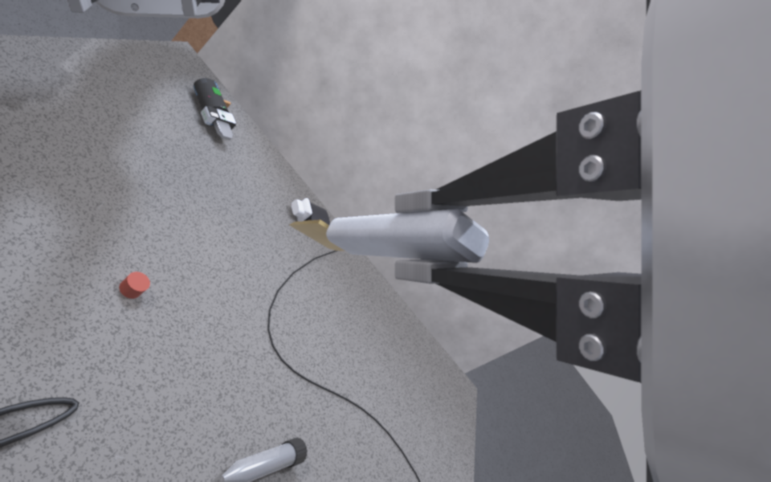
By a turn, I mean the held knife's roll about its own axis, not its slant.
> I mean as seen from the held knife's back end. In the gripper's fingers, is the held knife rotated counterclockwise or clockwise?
Clockwise
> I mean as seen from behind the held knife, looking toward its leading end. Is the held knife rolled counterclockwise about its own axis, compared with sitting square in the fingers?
No
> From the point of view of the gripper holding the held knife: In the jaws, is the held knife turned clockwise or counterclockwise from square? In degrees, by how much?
Clockwise, 29 degrees
